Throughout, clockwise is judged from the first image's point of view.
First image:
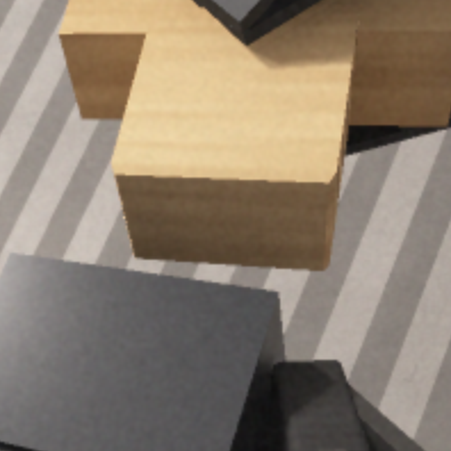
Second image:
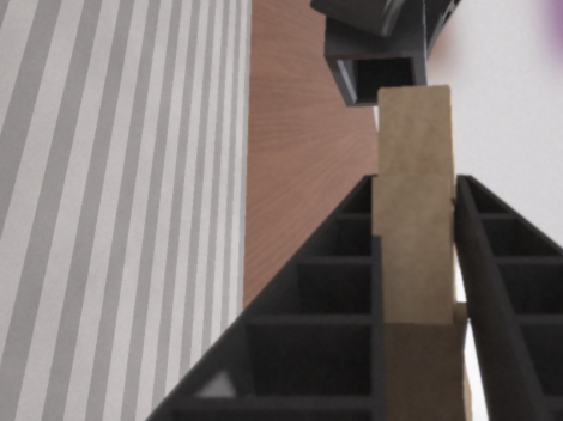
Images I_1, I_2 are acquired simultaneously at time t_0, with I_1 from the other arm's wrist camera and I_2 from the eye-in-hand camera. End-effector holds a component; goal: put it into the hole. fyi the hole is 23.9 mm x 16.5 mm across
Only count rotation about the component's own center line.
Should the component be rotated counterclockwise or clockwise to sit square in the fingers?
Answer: counterclockwise

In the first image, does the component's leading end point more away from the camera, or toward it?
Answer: toward
